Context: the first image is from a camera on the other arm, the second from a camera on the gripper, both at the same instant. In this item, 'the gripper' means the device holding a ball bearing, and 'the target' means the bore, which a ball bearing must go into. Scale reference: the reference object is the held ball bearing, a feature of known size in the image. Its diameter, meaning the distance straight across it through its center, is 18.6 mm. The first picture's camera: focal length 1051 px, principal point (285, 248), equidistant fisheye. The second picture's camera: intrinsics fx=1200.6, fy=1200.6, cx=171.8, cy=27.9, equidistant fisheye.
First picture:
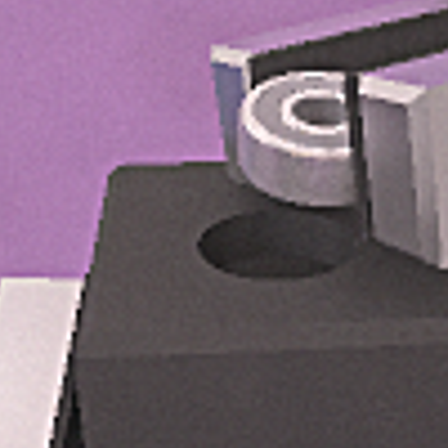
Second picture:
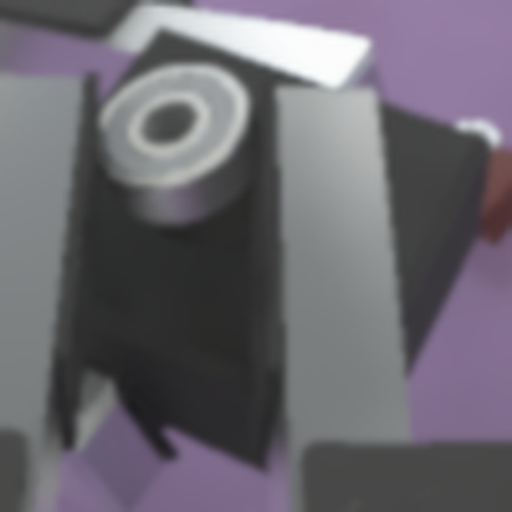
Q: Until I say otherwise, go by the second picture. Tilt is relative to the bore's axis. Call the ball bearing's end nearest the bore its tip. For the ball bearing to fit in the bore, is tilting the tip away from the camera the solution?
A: Yes
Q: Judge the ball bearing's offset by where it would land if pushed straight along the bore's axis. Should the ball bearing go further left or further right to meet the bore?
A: right
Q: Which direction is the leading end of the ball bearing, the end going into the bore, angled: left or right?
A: right
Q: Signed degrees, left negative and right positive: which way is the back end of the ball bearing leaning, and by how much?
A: -11°
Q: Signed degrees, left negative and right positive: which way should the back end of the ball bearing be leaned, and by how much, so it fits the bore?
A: +11°
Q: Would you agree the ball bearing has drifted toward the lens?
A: Yes
